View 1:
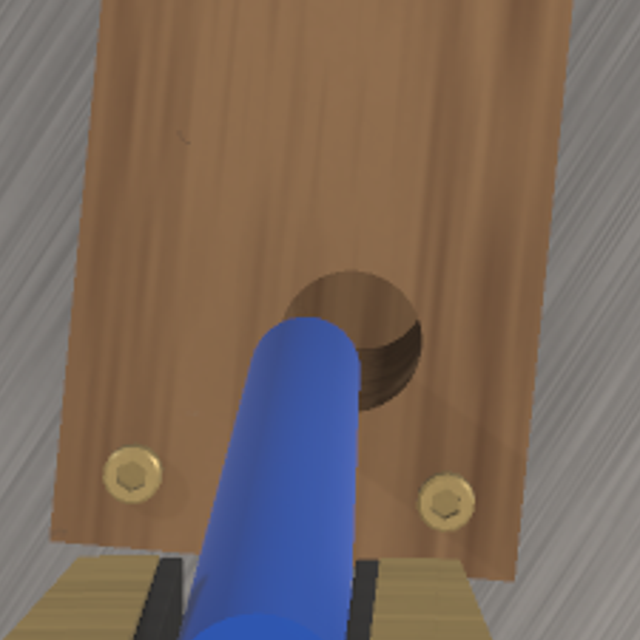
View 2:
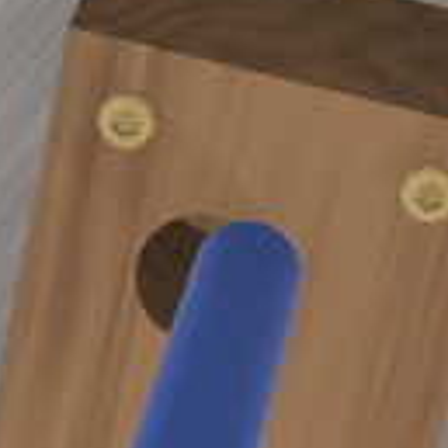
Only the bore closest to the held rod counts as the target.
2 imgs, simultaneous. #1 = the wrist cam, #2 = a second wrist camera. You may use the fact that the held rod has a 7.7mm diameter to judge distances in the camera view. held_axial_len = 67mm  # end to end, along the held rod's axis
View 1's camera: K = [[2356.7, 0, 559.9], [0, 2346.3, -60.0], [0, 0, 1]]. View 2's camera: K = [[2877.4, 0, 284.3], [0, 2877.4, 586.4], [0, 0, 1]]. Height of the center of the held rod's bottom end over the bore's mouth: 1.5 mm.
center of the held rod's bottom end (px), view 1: (305, 370)
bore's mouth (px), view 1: (350, 341)
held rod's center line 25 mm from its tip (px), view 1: (292, 457)
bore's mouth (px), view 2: (203, 280)
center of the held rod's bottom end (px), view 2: (247, 271)
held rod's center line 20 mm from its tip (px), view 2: (215, 376)
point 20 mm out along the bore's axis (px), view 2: (178, 387)
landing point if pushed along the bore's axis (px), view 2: (249, 263)
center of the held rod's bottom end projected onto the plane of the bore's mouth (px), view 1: (306, 366)
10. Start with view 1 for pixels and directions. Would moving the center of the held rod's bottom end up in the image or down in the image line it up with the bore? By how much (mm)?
up, 2 mm
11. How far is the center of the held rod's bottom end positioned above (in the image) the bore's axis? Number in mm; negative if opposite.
-2
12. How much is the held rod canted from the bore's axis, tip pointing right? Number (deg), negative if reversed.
-2
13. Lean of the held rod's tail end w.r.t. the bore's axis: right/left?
right
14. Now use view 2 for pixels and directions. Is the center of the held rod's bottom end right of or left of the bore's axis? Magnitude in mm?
right, 3 mm
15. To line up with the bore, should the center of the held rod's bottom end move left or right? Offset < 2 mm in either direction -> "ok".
left
